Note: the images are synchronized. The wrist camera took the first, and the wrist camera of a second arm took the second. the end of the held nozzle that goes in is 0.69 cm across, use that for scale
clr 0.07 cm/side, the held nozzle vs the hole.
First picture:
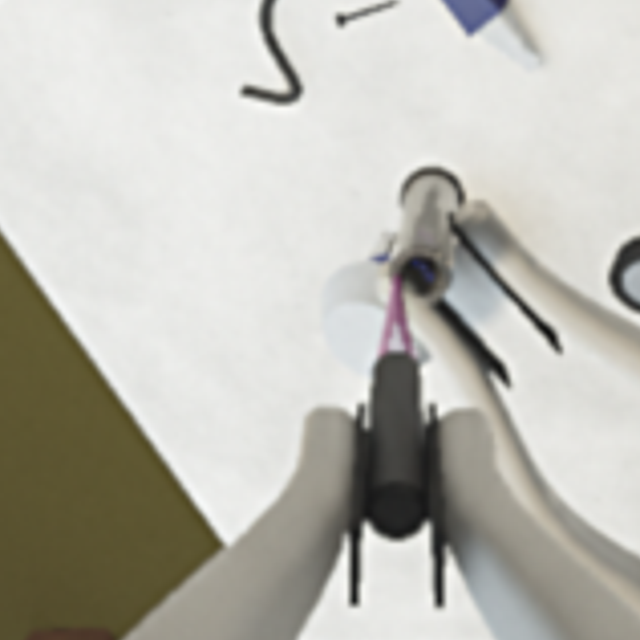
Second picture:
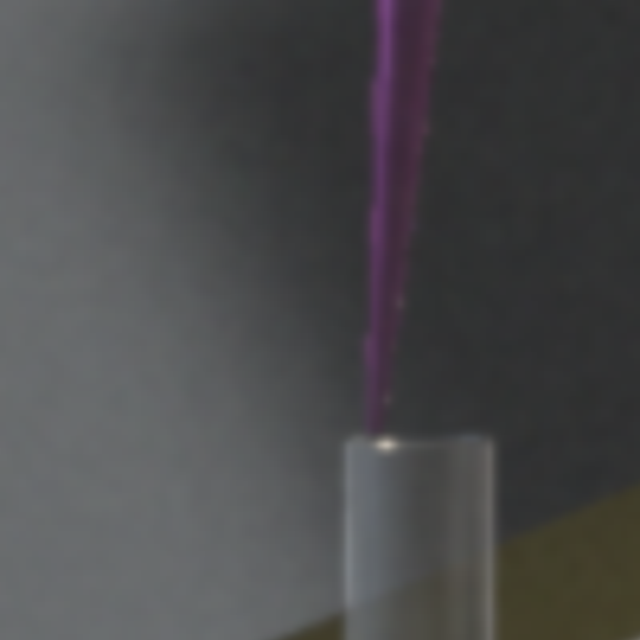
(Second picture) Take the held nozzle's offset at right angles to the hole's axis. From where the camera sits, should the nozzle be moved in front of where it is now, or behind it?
in front

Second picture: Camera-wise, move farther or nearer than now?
Nearer

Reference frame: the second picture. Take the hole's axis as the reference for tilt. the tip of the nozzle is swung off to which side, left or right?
left

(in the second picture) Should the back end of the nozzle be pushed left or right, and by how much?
Left, 5°
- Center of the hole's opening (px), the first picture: (419, 276)
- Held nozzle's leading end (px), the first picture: (395, 277)
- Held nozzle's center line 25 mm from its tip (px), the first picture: (395, 318)
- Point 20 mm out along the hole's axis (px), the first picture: (413, 313)
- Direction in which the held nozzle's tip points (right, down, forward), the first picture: [0.03, -0.34, 0.94]
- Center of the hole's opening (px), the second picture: (419, 439)
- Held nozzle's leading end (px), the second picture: (375, 436)
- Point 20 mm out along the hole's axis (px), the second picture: (419, 185)
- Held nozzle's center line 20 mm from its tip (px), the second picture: (395, 186)
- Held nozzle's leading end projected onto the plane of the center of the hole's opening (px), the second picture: (375, 438)
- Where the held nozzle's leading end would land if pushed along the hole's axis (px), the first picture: (395, 277)

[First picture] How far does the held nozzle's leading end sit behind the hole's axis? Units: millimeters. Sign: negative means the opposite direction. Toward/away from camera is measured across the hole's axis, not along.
1.0

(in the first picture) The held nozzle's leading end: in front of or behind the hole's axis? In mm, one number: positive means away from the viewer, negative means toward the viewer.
1.0
